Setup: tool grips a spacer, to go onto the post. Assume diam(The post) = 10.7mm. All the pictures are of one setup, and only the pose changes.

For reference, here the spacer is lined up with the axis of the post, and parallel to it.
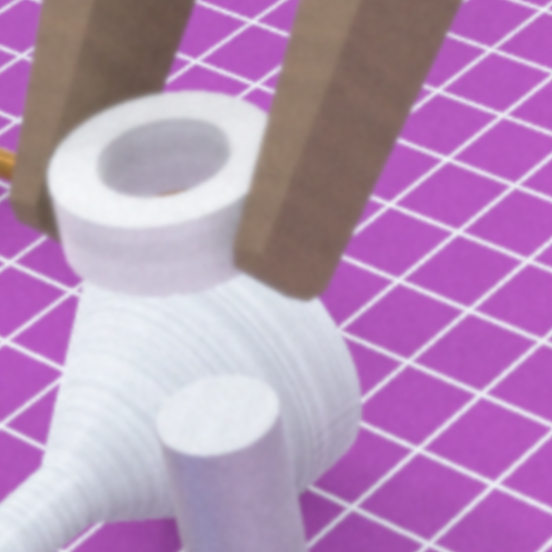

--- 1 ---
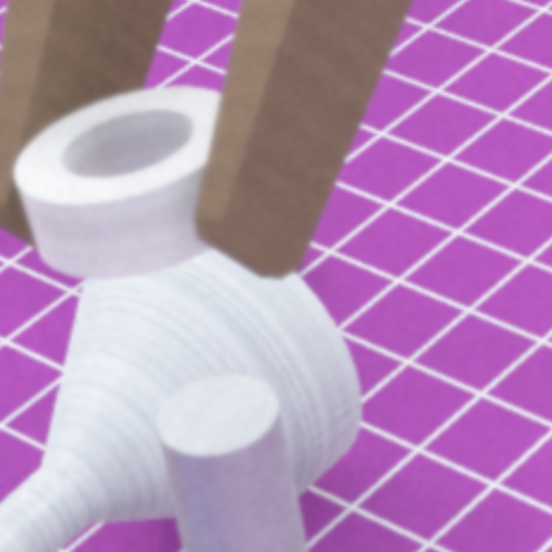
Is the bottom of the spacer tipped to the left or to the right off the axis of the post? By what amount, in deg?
right, 4.2°

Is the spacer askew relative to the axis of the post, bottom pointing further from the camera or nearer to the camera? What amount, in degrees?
nearer, 8.0°

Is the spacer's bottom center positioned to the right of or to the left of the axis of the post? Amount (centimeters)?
left, 0.2 cm

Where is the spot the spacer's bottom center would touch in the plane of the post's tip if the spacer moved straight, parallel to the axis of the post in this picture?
(191,409)

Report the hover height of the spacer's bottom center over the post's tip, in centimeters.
2.1 cm
